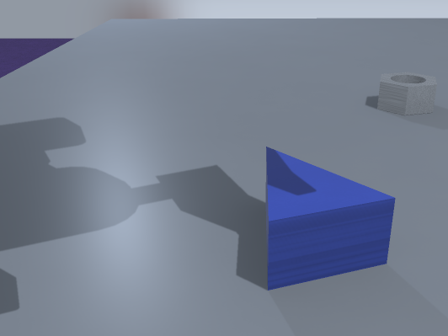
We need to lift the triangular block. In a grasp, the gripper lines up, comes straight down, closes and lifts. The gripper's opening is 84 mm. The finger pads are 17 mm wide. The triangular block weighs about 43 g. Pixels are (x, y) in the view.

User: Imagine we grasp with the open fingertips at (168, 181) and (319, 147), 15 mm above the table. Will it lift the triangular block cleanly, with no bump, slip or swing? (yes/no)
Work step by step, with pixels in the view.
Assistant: Way in: clear.
Between the pads: nothing. They close 6 mm to the side of it.
Answer: no
